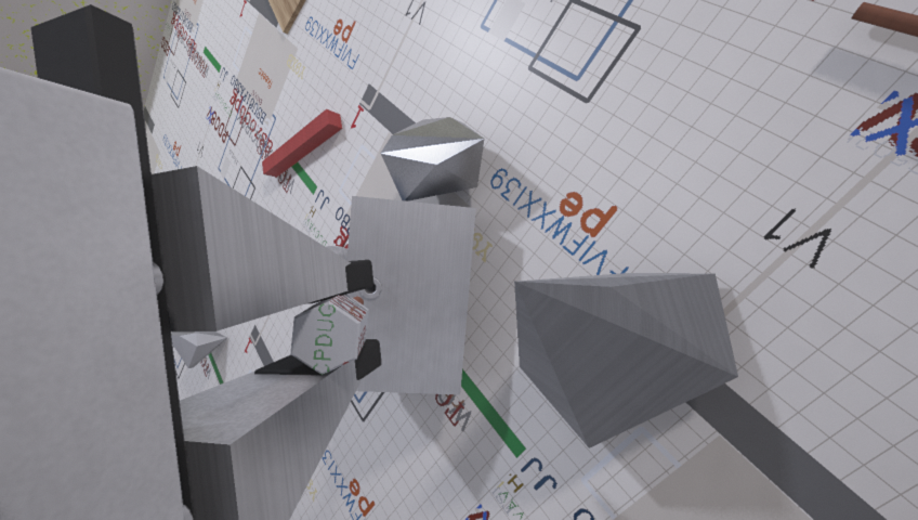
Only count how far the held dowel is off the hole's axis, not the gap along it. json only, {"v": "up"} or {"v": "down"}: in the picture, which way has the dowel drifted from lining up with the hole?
{"v": "down"}
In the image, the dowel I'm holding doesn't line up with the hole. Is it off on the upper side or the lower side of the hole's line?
lower
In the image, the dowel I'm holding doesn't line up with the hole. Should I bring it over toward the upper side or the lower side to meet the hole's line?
upper
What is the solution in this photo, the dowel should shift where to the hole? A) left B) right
B
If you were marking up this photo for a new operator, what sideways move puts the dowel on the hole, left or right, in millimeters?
Right, 1 mm
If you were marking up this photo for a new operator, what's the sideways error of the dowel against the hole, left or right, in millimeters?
Left, 1 mm
